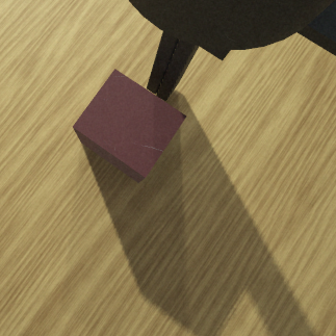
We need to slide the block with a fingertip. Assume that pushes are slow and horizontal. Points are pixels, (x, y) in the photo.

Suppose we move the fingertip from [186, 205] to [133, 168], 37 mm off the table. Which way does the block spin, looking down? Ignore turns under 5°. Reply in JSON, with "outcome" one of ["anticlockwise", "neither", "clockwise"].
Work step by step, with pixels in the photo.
In the photo, it goes mostly left.
The center of mass is at [127, 131]. Projected to the push's height, it's at [128, 126].
The push's line passes below the center of mass.
Pushing left, below the center of mass, turns it clockwise.
Answer: {"outcome": "clockwise"}
